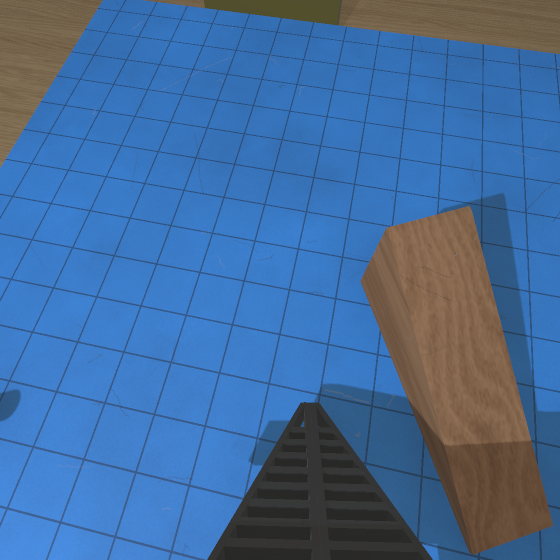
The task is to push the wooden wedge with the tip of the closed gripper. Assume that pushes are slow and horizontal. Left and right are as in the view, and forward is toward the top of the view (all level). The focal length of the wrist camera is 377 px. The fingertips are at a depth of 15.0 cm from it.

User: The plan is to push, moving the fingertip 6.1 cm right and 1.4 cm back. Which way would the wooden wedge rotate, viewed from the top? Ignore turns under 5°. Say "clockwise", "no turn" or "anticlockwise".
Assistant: anticlockwise

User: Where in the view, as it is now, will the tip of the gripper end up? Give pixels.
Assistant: [471, 447]

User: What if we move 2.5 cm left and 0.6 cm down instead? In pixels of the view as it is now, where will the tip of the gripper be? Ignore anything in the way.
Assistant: [248, 410]
